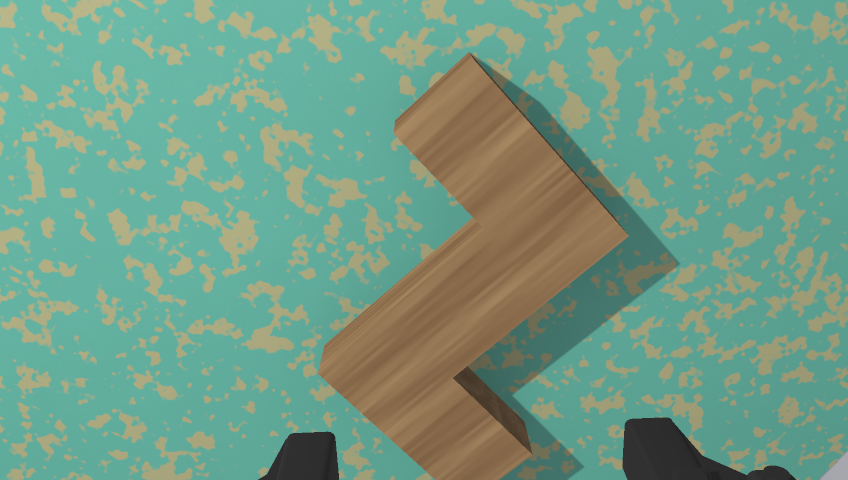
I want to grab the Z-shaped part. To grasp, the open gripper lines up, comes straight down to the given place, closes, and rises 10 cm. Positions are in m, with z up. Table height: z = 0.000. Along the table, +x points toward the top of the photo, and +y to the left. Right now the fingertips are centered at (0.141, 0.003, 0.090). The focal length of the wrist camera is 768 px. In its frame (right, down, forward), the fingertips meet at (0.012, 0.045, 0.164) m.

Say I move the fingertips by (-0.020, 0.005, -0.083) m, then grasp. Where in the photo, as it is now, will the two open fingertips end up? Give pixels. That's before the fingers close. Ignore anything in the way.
(348, 352) and (536, 344)

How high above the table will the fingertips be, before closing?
0.007 m

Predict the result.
A finger hits the Z-shaped part on the way in.
